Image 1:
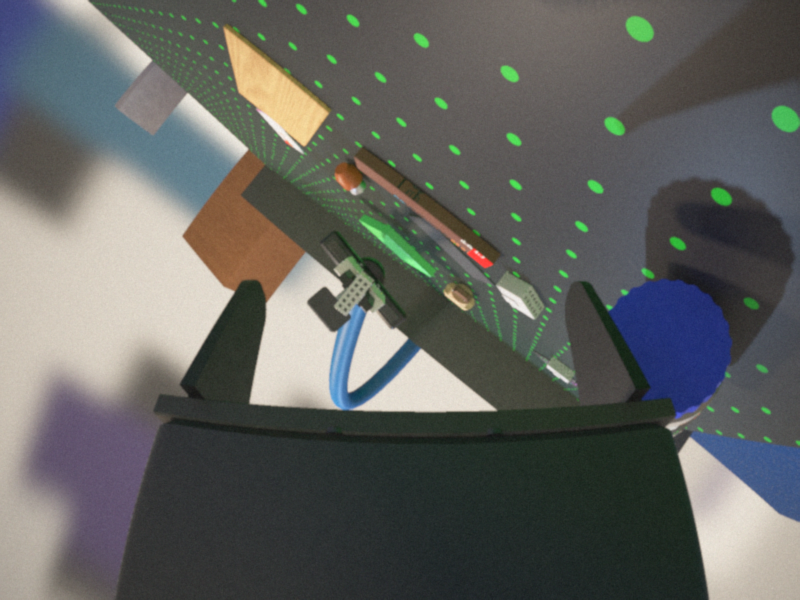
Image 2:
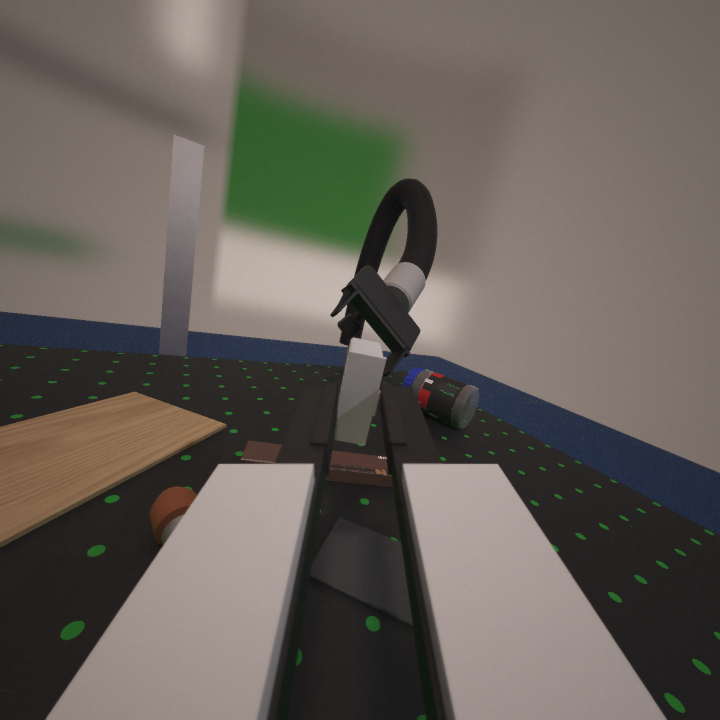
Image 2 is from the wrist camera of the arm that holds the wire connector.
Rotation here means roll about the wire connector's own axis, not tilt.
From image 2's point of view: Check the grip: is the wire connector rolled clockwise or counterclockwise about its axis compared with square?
Clockwise
